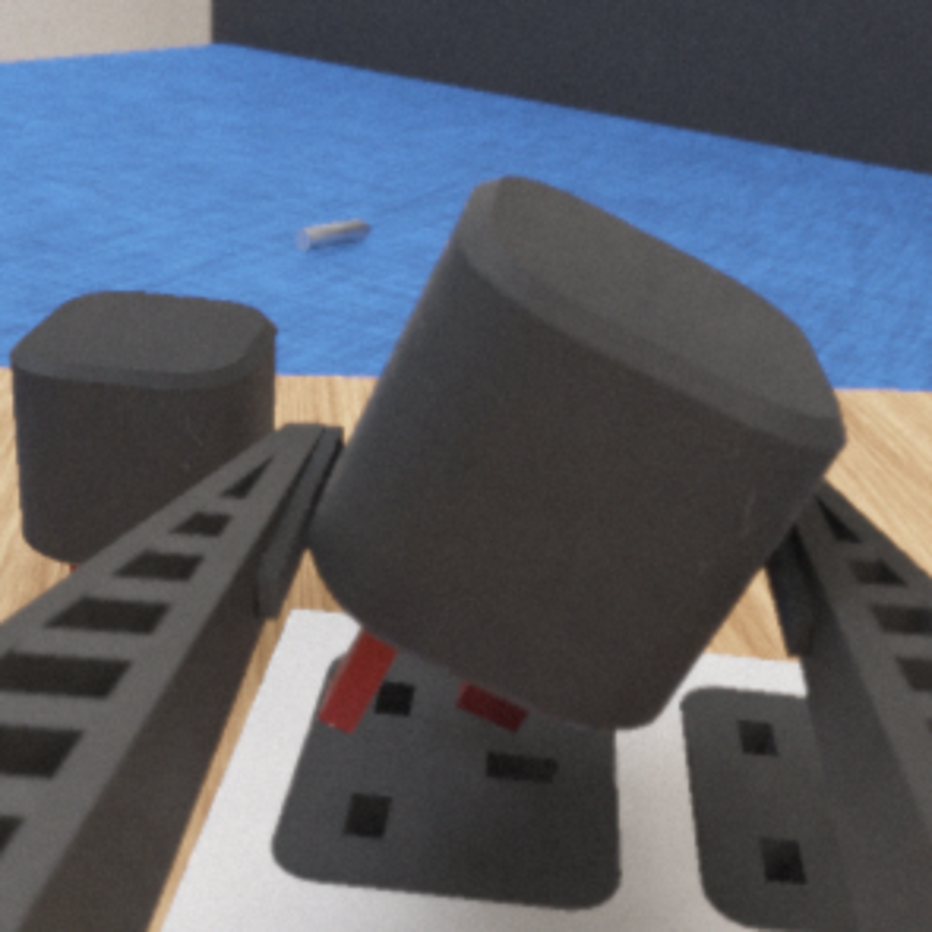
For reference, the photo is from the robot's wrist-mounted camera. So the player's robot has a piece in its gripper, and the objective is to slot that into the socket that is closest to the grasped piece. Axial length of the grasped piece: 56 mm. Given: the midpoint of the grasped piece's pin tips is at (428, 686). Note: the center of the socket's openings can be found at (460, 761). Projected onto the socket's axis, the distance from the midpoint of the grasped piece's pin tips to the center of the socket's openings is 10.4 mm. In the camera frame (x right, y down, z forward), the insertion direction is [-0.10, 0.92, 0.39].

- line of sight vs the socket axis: 51°
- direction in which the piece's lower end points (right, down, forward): [-0.46, 0.81, 0.36]
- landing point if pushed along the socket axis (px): (422, 757)
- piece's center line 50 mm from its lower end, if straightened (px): (462, 281)

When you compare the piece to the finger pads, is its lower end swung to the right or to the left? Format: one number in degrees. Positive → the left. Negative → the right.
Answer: 24

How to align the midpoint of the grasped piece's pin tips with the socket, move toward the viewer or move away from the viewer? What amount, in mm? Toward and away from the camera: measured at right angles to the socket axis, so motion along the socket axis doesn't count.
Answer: toward, 0.1 mm

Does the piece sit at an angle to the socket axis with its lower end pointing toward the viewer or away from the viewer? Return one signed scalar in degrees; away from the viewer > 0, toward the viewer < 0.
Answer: 1

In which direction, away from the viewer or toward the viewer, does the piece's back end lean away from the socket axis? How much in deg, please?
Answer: toward, 1°

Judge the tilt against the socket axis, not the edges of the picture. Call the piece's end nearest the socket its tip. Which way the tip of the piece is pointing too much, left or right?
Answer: It points too much to the left.

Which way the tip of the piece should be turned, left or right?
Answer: It should be turned to the right.
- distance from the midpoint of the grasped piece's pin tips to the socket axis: 4.5 mm
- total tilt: 21°
